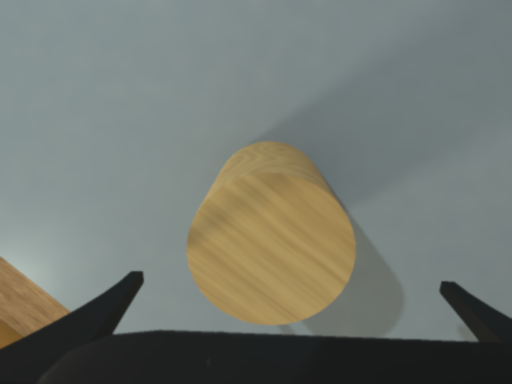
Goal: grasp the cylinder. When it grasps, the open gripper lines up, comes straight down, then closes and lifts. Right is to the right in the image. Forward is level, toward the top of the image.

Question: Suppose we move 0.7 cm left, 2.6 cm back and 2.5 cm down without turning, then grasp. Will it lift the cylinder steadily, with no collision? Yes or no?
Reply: No

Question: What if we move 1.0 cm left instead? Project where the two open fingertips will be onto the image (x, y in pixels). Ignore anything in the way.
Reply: (116, 275) and (411, 285)

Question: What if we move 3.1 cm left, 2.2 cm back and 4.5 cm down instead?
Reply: (120, 263) and (325, 270)

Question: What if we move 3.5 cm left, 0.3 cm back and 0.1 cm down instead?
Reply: (50, 280) and (338, 290)
